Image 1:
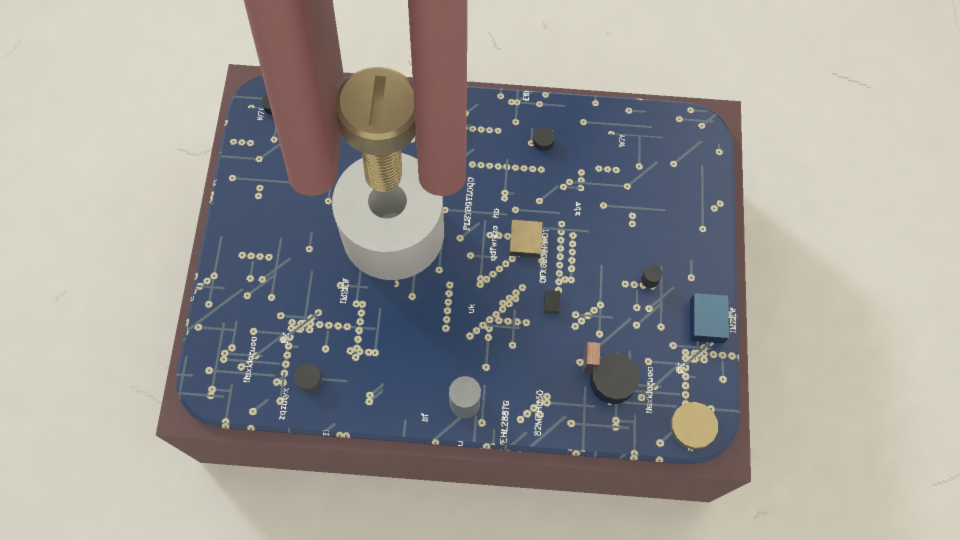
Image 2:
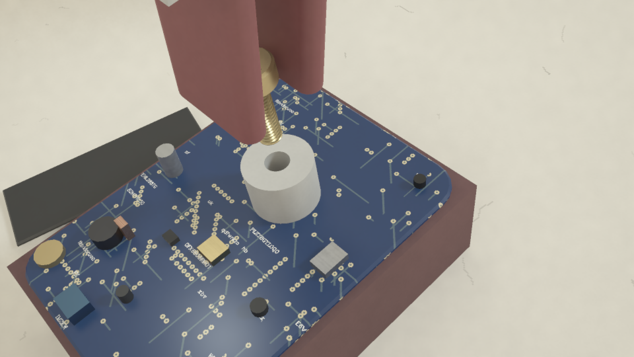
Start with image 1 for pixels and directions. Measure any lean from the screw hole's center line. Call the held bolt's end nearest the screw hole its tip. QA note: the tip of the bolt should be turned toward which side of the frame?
Right

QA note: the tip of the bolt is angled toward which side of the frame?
Left

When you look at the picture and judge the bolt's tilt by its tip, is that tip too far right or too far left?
The tip is too far left.
